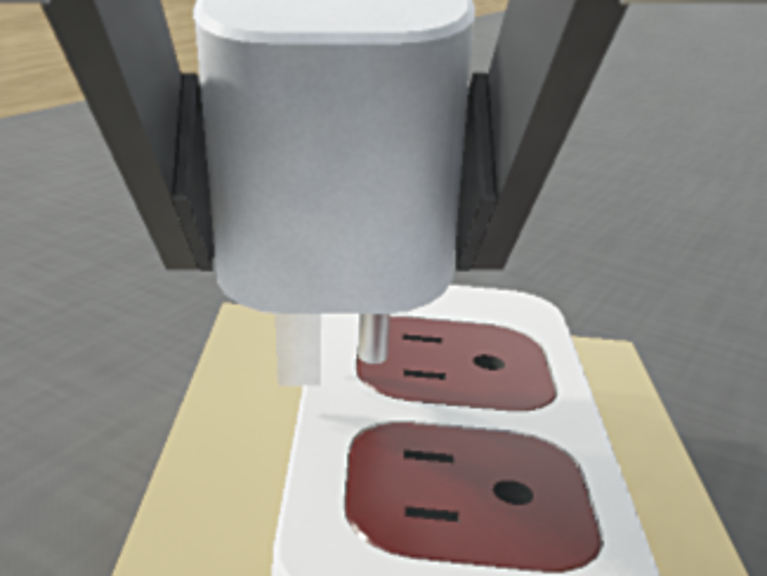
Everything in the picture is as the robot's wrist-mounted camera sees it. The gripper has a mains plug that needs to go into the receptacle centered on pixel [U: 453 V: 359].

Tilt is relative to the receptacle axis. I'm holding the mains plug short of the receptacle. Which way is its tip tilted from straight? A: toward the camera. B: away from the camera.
B

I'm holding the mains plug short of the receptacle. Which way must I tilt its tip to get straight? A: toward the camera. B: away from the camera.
A

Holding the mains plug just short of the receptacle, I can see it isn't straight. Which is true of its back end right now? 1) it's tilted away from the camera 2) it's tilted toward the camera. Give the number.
2

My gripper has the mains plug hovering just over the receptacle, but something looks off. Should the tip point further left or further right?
Further left.

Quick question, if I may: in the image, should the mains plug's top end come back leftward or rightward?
It should come back 3° rightward.

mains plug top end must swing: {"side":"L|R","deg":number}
{"side":"R","deg":3}

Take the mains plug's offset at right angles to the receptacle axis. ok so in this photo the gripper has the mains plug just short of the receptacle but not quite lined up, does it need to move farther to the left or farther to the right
farther to the right

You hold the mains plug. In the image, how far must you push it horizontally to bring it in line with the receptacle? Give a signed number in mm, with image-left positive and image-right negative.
-19 mm

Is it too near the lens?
Yes

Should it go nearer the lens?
No

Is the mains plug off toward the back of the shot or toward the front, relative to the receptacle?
Toward the front

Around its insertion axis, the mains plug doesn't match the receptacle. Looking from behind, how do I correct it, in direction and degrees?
Clockwise by 4°

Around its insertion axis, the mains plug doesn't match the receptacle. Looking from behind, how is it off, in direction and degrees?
Counter-clockwise by 4°

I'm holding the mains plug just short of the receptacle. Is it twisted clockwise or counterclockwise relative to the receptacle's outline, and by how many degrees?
Counterclockwise, 4 degrees.
